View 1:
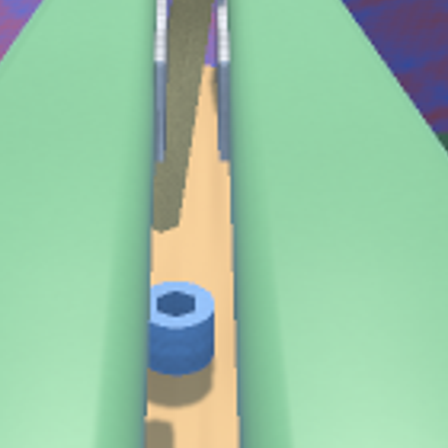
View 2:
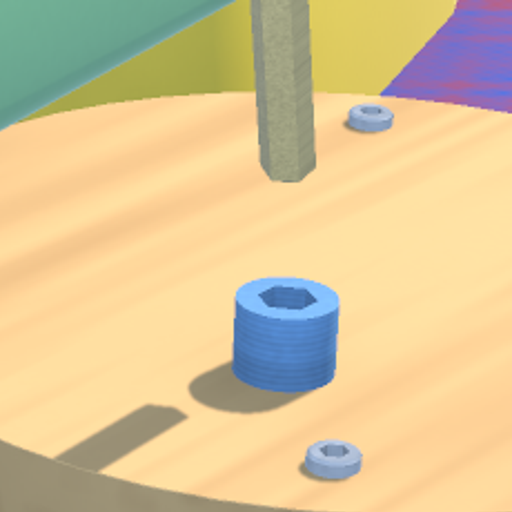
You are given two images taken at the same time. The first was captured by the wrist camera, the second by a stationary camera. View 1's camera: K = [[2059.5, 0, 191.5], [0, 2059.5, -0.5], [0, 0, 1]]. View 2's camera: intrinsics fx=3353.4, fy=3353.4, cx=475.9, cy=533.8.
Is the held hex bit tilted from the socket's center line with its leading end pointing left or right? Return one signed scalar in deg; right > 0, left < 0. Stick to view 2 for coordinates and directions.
4.8
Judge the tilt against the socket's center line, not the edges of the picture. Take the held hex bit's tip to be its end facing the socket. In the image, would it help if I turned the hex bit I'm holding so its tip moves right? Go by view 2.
No
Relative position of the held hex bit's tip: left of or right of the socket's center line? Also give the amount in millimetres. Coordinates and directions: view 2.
Left, 0.5 mm
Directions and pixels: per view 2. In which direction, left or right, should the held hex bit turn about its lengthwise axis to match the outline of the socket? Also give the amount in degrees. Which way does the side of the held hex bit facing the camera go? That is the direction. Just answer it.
Left, 0.3 degrees
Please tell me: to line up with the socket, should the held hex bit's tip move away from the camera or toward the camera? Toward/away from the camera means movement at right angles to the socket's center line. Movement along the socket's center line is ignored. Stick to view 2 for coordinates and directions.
Toward
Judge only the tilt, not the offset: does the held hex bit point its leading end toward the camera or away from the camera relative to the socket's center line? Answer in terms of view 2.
Away
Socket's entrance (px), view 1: (176, 304)
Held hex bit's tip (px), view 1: (160, 218)
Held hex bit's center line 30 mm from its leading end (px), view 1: (189, 17)
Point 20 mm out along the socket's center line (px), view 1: (175, 143)
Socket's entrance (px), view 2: (287, 297)
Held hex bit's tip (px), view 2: (288, 168)
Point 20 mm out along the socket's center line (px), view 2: (300, 56)
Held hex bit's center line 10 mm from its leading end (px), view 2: (282, 65)
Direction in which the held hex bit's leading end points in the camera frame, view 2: [0.00, 0.71, 0.71]
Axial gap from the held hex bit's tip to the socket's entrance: 10.0 mm
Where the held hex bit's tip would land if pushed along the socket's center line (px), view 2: (281, 287)
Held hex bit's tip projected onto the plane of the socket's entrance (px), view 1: (161, 296)
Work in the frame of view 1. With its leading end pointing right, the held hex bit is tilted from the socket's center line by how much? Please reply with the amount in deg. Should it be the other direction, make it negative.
-5.6
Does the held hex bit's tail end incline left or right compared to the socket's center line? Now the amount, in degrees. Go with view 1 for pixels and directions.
Right, 5.6 degrees
